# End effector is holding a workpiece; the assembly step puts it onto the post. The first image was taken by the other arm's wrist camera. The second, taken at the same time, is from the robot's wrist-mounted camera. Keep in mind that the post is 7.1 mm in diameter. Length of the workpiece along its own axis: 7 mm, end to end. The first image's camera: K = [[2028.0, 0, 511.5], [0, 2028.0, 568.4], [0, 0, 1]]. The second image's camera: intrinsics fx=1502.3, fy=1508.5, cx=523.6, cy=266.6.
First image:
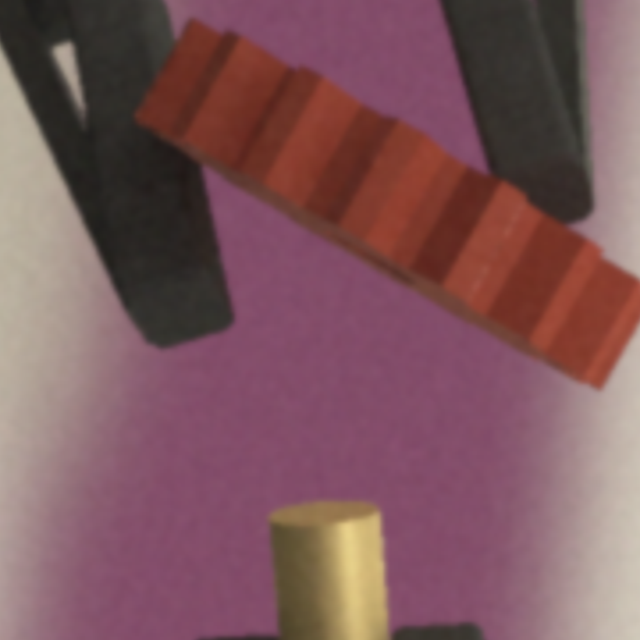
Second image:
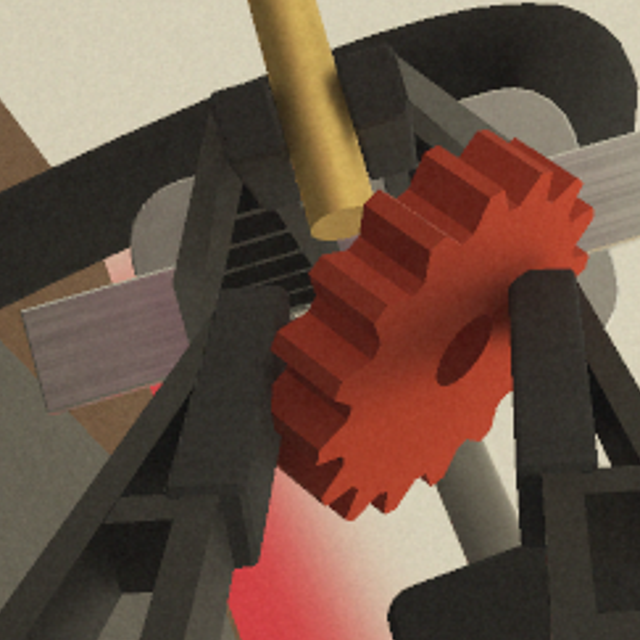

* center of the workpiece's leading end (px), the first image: [370, 257]
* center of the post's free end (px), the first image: [323, 512]
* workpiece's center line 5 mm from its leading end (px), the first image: [406, 192]
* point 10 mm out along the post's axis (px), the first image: [311, 356]
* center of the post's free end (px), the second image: [345, 223]
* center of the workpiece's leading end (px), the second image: [404, 306]
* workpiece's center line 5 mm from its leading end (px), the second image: [446, 337]
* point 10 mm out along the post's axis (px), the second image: [370, 313]
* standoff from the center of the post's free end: 0.0148 m
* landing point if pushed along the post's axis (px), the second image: [362, 163]
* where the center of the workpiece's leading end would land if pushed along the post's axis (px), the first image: [385, 472]
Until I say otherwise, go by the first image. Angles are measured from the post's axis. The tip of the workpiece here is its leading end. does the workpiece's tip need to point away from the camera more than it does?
yes
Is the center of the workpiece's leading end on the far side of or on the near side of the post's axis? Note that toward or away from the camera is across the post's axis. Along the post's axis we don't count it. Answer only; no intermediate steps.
far side
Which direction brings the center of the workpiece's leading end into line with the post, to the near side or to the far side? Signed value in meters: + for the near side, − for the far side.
+0.0117
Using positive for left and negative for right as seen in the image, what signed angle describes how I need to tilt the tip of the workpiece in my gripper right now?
-34°
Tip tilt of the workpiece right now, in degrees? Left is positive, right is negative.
+34°
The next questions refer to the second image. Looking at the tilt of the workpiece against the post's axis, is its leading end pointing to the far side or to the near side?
far side
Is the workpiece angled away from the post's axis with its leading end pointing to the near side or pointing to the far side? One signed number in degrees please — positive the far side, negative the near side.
+10
